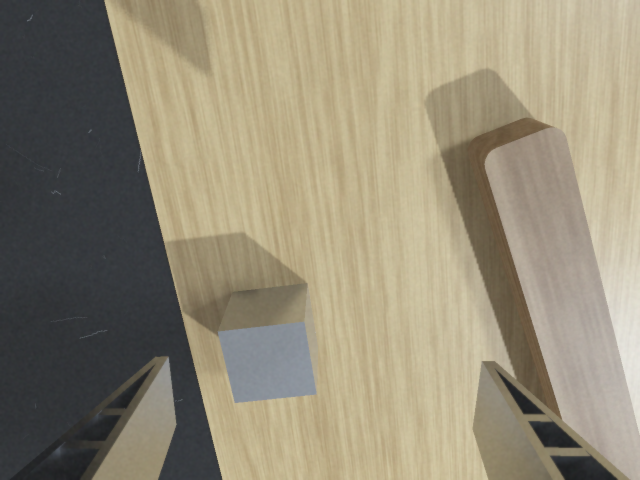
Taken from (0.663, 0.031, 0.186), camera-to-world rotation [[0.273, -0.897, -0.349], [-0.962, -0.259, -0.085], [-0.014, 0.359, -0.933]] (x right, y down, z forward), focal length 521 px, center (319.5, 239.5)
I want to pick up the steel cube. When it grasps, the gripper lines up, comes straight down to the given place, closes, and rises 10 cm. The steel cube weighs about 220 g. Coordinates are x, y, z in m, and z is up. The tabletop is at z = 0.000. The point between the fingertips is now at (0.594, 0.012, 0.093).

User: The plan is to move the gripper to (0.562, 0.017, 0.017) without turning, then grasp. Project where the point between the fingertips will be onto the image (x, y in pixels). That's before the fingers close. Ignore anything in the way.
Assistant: (289, 329)

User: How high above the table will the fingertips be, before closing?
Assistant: 0.017 m

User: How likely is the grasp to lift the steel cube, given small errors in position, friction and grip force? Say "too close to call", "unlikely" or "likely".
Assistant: likely

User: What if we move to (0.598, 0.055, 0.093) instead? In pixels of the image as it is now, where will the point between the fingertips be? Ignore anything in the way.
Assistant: (129, 326)

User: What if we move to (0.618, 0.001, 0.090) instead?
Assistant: (408, 304)

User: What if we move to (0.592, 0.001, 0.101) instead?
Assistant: (373, 439)
